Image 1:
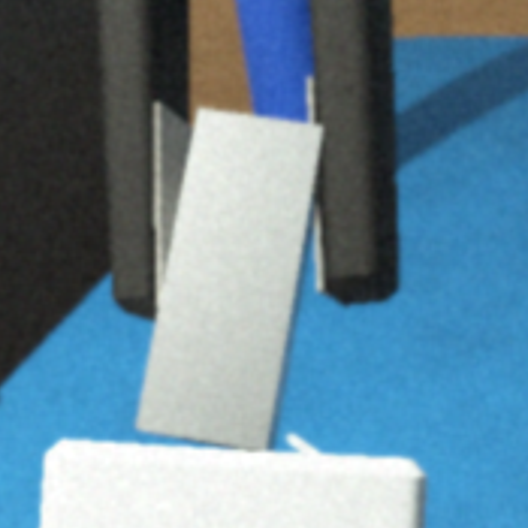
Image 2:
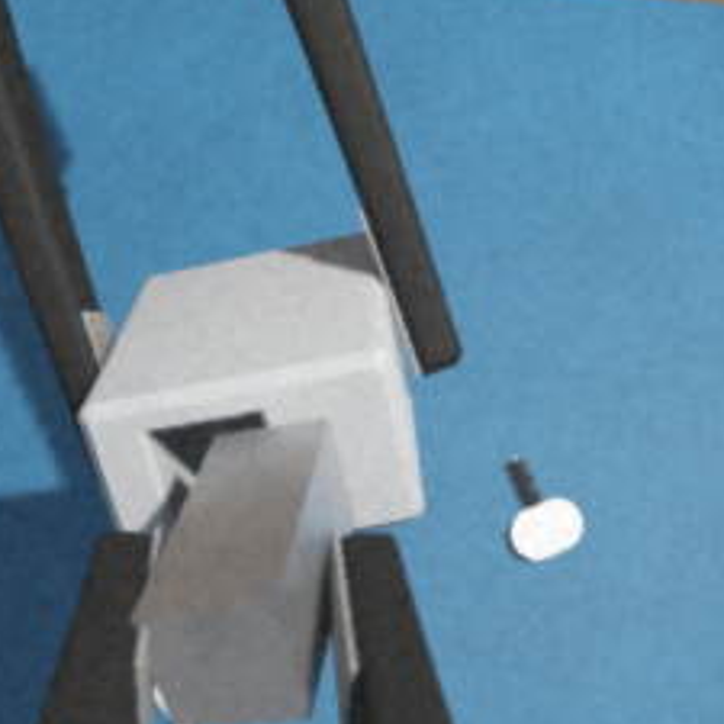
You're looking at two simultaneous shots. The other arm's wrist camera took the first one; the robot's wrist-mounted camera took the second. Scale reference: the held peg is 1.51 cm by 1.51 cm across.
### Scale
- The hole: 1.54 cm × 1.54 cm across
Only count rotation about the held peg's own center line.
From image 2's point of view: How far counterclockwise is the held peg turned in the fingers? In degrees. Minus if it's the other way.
16
